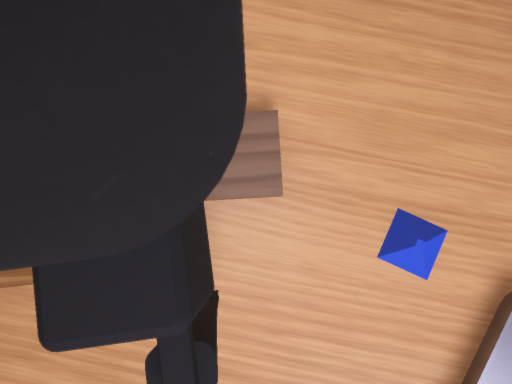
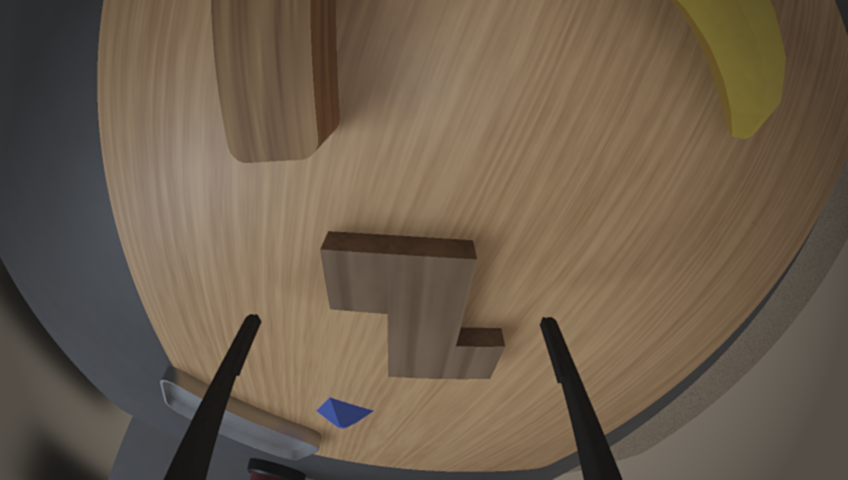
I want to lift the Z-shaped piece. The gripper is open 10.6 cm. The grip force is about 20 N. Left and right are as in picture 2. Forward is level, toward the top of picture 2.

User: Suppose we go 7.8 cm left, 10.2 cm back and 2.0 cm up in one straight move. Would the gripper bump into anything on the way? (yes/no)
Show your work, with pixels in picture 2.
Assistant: Path of the gripper's tip: [395, 324] to [279, 443]
Height above the table: 1.5 cm to 3.4 cm
Nothing is in the way.
Answer: no
